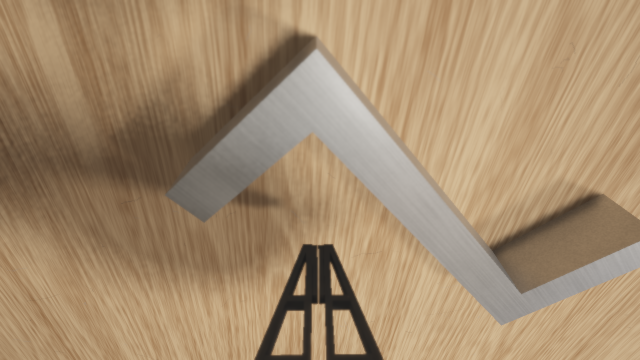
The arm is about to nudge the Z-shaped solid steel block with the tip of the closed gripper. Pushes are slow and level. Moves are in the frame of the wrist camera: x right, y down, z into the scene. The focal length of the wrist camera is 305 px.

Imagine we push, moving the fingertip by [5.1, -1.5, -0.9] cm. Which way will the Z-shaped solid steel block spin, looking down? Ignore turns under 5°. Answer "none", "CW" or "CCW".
none

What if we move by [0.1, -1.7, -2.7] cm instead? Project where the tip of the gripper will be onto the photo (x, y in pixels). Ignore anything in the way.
[321, 207]
